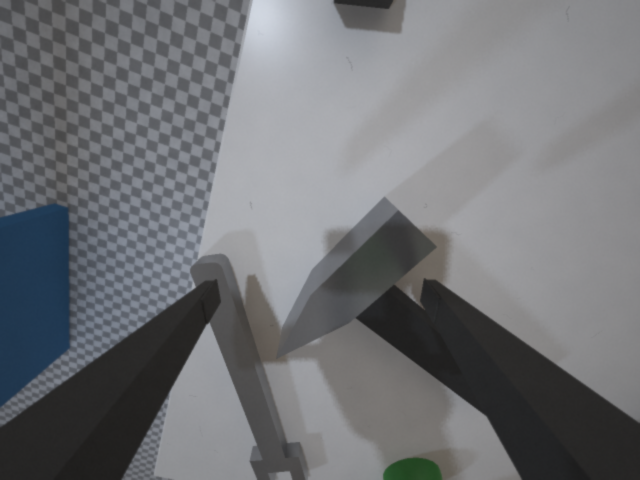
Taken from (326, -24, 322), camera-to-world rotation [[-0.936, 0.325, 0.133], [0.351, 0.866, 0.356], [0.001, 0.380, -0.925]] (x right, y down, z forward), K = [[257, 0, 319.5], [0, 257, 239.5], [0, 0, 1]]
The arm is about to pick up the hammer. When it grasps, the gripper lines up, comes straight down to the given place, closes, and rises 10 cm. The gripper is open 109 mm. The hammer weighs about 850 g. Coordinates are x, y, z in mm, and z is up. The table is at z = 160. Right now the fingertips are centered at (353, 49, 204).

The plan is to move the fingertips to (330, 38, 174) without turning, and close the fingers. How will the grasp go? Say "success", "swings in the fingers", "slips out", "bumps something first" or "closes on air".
swings in the fingers
